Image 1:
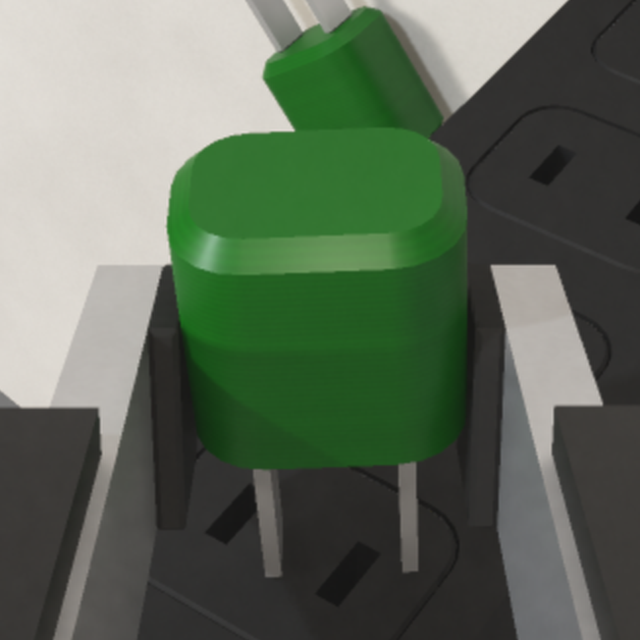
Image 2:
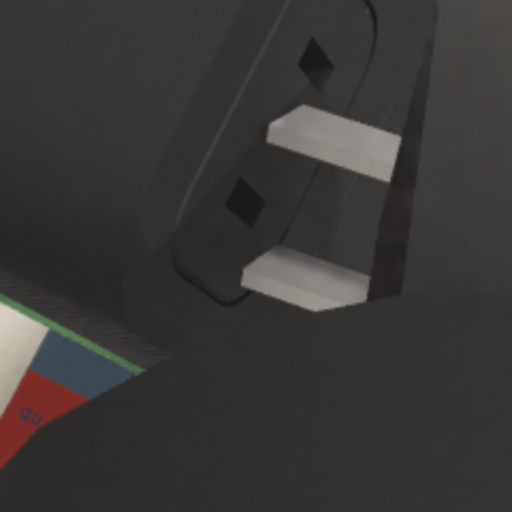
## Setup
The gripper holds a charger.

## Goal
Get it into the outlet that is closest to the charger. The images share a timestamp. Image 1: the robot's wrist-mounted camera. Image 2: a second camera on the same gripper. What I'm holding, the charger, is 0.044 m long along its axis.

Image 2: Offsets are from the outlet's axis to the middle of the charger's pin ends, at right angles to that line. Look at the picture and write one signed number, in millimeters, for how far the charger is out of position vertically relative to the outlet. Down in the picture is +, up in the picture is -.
+5 mm

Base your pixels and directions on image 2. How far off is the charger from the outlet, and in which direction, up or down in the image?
5 mm down

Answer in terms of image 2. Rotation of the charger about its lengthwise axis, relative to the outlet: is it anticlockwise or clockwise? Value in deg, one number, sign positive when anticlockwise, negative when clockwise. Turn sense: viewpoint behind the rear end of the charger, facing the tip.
34

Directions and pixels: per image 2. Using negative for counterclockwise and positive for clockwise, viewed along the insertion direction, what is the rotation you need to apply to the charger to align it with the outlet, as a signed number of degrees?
+34°

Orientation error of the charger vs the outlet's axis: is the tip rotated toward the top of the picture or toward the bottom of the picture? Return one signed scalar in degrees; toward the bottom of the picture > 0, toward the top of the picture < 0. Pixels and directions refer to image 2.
5

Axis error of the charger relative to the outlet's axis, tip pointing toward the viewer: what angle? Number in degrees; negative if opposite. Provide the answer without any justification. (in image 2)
1

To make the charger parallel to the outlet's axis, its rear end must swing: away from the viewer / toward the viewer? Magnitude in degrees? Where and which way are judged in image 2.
1 degree toward
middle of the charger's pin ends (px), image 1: (342, 550)
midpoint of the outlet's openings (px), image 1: (292, 543)
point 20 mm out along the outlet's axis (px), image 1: (292, 401)
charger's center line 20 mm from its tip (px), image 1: (331, 400)
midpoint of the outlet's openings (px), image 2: (281, 134)
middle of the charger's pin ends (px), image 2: (268, 193)
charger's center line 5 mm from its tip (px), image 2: (323, 212)
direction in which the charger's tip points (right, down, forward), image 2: [-0.93, -0.30, 0.21]
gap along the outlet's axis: 1 mm
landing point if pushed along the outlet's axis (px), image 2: (260, 189)
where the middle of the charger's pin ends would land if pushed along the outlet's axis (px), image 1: (341, 555)

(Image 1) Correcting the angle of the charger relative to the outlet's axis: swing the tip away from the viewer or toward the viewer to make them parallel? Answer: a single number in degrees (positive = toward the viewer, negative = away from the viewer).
-3
